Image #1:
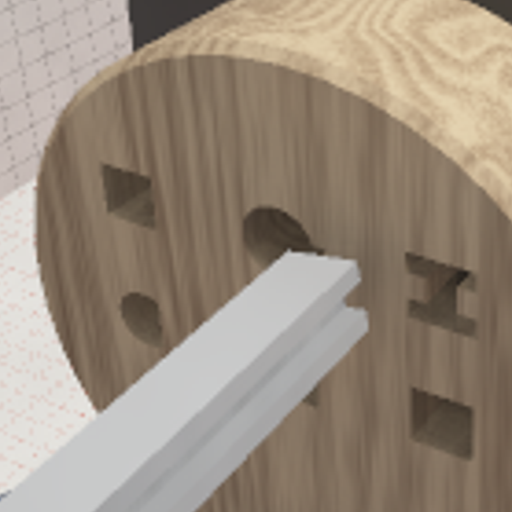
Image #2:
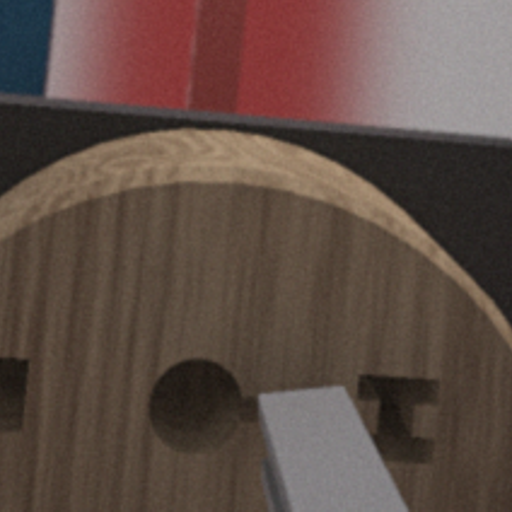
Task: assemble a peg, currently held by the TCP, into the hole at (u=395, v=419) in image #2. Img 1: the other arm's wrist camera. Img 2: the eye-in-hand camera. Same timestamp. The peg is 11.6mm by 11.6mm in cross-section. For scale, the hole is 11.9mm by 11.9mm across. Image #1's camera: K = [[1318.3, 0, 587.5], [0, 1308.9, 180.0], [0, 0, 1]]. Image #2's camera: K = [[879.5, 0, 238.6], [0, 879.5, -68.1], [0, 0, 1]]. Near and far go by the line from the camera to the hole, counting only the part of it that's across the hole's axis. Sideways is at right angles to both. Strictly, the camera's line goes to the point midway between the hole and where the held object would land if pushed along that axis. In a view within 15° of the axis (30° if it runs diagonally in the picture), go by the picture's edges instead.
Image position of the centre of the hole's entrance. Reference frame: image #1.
x=441, y=295

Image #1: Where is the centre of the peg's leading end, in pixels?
x=328, y=290

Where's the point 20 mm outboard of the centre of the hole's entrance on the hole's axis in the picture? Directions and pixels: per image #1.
x=367, y=371

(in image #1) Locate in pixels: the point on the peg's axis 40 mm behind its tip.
x=151, y=458

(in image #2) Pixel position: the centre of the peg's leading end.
x=303, y=434

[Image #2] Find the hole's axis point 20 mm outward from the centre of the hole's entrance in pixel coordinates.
x=438, y=501

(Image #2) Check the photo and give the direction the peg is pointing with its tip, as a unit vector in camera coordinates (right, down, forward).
[-0.11, 0.06, 0.99]

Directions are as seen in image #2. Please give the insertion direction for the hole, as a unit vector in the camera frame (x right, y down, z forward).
[-0.08, 0.06, 1.00]

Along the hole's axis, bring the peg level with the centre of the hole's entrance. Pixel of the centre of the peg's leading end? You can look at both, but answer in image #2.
x=295, y=408

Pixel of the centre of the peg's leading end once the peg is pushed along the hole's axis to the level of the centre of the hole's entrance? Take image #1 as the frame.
x=356, y=265

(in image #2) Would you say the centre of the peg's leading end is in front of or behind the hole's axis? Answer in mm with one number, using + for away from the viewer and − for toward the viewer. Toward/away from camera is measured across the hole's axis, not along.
-7.4

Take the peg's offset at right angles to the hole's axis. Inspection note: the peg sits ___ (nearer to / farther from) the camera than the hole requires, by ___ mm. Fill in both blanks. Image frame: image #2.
Nearer to, 7.4 mm

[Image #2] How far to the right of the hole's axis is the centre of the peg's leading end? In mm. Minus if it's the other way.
-12.6

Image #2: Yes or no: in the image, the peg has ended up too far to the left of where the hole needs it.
Yes

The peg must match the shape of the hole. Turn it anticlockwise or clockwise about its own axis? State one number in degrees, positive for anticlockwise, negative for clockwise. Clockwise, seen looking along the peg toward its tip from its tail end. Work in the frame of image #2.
-8

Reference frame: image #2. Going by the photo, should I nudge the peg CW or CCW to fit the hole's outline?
Nudge it 8° CW.
